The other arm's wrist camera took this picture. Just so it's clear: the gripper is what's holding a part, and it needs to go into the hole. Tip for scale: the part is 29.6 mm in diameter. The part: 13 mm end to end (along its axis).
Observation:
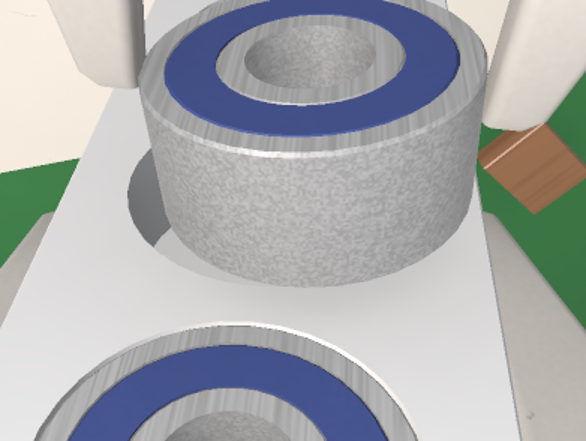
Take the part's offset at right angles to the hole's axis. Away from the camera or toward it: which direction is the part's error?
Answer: Toward the camera.

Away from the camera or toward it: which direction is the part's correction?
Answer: Away from the camera.
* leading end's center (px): (315, 180)
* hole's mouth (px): (270, 185)
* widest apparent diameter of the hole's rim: 286 px
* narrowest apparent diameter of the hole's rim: 178 px
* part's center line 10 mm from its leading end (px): (311, 88)
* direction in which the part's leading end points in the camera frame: [0.08, 0.74, 0.67]
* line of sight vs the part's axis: 53°
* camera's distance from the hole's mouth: 8.0 cm
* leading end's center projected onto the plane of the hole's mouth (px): (313, 215)
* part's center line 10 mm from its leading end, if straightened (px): (320, 89)
